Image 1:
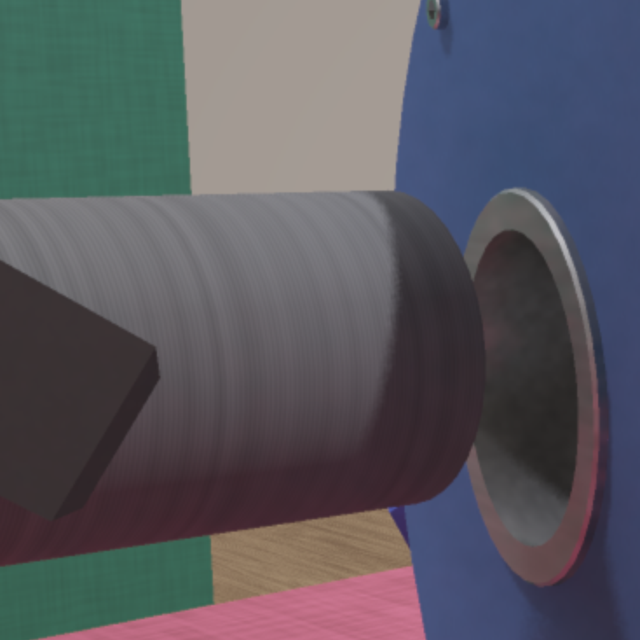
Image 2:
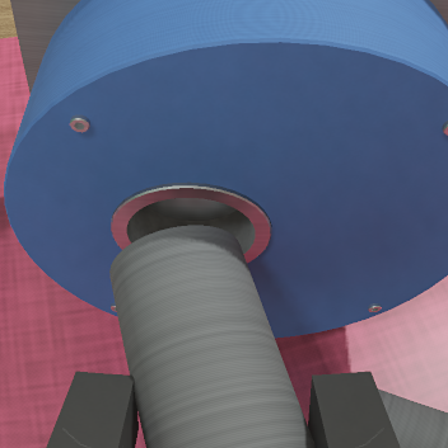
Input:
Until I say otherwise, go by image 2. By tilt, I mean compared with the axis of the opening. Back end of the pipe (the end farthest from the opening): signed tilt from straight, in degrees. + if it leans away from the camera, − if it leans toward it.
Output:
-2°
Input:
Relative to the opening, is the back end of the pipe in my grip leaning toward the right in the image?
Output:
Yes
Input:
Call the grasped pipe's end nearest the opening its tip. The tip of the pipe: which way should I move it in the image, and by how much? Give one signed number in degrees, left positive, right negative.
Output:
-15°
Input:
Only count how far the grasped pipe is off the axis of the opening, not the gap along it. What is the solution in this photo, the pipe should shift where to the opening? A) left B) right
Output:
B
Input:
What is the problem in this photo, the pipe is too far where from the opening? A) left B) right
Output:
A
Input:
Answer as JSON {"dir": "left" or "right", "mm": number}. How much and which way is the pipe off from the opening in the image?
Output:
{"dir": "left", "mm": 3.4}
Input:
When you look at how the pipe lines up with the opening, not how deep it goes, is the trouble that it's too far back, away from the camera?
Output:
No
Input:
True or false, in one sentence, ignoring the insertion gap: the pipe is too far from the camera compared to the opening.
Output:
False, it is not too far from the camera.
